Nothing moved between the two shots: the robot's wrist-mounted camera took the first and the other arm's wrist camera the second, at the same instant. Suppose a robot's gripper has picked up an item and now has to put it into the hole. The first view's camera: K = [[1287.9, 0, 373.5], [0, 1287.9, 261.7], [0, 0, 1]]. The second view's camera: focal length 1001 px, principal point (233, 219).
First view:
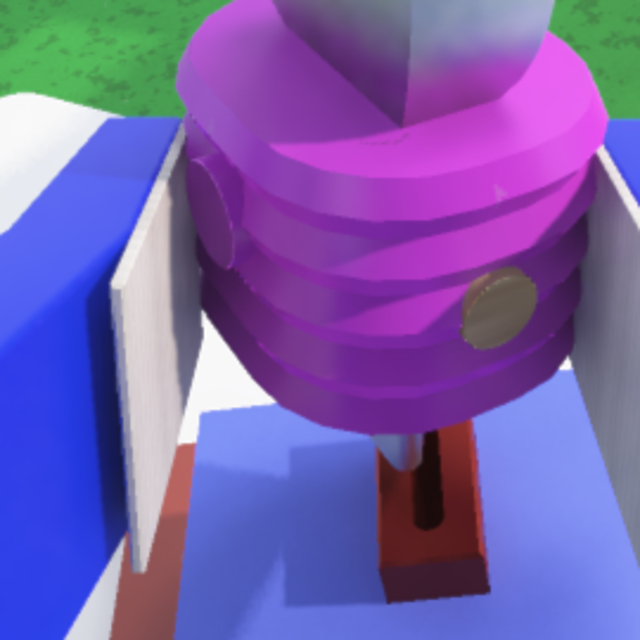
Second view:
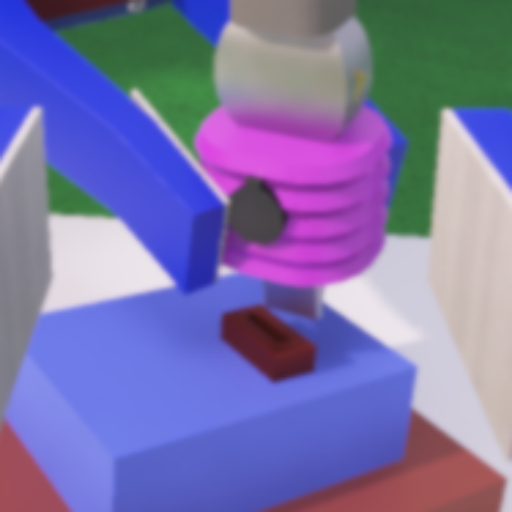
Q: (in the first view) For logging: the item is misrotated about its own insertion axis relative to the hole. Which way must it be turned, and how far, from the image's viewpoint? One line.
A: clockwise 30 degrees

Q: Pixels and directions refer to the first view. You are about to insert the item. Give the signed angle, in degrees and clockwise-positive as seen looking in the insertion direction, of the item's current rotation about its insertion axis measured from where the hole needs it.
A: -30°

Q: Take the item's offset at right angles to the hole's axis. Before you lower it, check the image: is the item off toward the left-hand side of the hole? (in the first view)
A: Yes

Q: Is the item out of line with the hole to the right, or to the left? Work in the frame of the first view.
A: left

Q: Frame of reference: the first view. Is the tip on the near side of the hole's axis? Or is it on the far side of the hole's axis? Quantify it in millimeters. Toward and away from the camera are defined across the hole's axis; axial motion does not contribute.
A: Far side, 3.2 mm

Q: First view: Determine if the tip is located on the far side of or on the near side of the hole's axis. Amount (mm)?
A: Far side, 3.2 mm

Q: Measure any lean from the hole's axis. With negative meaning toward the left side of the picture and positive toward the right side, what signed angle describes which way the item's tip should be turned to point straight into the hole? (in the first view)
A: +10°

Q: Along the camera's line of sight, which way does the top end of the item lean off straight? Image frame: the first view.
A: Away from the camera

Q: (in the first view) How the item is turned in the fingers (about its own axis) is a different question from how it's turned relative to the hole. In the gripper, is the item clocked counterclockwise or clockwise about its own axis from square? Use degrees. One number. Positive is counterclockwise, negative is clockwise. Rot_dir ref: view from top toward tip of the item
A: 30

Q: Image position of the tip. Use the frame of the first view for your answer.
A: (379, 430)

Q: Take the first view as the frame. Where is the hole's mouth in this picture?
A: (425, 475)

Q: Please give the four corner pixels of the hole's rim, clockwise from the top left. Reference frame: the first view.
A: (407, 427), (438, 423), (445, 527), (412, 531)

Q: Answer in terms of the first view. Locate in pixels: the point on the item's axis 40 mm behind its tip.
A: (387, 85)

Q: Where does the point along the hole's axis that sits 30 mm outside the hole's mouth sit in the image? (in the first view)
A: (381, 259)

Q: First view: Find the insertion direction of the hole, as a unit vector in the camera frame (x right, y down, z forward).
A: [0.15, 0.73, 0.66]

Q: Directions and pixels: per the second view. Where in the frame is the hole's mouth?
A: (268, 327)

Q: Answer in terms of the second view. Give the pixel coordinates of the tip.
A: (293, 309)

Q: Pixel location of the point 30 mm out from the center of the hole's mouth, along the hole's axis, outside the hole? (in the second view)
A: (281, 194)

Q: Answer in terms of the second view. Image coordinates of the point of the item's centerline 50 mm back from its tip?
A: (293, 87)

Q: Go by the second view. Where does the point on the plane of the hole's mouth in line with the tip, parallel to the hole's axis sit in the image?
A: (291, 329)

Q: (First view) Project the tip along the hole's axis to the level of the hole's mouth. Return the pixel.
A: (386, 458)
